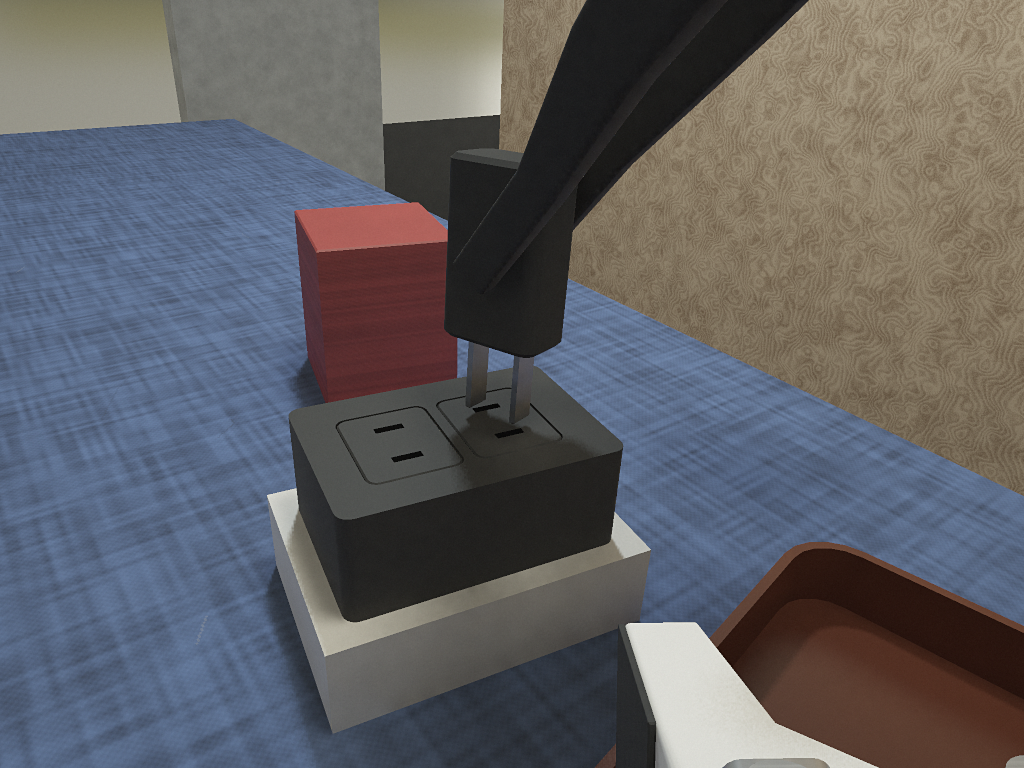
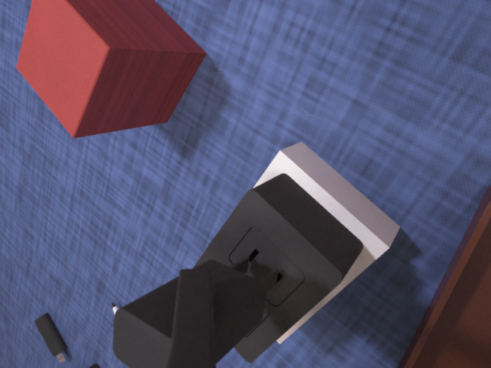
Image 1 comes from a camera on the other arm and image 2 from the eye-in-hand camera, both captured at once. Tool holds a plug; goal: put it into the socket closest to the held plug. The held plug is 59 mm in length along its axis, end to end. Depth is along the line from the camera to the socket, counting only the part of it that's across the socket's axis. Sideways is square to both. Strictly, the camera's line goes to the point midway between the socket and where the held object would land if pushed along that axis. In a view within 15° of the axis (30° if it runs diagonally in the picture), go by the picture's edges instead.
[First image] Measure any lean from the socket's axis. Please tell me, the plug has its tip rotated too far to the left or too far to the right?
Too far to the left.
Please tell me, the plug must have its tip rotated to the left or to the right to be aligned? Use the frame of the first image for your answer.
To the right.
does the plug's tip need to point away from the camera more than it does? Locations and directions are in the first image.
yes
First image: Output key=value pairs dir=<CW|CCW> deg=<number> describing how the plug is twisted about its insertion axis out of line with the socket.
dir=CCW deg=29
